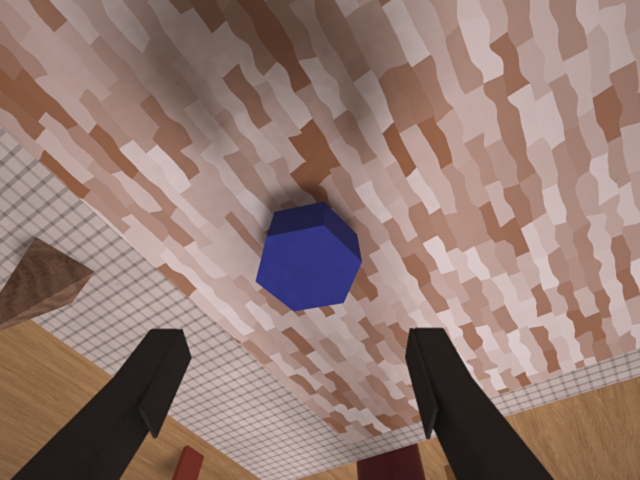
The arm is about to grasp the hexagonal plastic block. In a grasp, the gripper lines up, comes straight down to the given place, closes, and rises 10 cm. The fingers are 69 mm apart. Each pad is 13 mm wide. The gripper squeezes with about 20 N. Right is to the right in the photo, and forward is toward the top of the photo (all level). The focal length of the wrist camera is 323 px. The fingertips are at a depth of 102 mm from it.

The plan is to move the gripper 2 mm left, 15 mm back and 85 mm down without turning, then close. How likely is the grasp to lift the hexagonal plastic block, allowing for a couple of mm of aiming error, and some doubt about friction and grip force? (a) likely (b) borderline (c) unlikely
a
